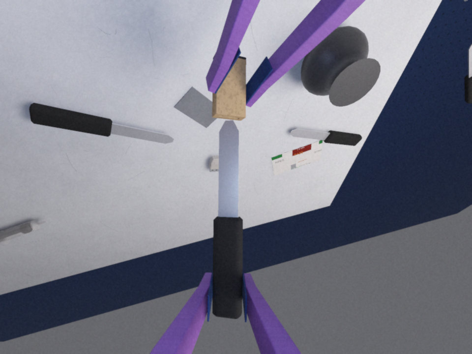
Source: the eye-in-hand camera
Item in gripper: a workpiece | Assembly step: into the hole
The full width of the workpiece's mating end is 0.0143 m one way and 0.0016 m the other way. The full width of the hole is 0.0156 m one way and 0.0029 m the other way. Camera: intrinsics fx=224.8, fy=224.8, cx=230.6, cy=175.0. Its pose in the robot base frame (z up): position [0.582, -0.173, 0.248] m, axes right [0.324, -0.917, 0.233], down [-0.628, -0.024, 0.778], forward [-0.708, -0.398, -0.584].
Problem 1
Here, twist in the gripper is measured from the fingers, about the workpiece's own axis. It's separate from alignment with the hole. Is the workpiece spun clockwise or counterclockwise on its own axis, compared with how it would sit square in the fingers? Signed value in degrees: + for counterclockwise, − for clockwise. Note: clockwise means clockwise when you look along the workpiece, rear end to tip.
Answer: 11
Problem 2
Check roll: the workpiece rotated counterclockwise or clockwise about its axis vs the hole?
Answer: counterclockwise
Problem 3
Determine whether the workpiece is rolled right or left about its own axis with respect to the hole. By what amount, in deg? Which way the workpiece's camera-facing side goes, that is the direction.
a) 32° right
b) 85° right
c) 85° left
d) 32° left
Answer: d
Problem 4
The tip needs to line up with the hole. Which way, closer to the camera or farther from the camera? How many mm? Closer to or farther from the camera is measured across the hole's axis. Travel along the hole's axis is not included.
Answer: Hard to tell from this view: probably between 3 mm closer and 8 mm farther. A closer look or another angle would help.
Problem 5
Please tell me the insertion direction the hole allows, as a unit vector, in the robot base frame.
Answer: [0.60, 0.00, -0.80]
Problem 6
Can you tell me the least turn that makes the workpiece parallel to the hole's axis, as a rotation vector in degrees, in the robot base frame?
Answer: [0, 0, 0]
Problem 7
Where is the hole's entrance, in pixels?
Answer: (228, 117)
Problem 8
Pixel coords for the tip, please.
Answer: (229, 120)
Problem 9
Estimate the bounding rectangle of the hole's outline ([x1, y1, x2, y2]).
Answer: [217, 115, 239, 119]
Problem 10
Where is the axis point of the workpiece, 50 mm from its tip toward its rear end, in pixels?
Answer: (228, 190)
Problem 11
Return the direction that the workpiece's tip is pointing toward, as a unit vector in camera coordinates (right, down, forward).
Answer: [0.01, -1.00, 0.04]
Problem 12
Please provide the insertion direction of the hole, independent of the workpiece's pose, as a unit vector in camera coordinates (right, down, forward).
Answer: [0.01, -1.00, 0.04]
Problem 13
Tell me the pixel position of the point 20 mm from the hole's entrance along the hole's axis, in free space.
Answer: (228, 145)
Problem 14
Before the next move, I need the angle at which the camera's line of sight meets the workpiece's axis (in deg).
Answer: 74°
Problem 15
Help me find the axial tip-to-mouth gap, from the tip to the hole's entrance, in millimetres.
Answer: 3 mm
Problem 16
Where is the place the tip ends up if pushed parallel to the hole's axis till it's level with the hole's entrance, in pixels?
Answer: (229, 116)
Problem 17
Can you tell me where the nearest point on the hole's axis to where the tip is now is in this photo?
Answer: (228, 120)
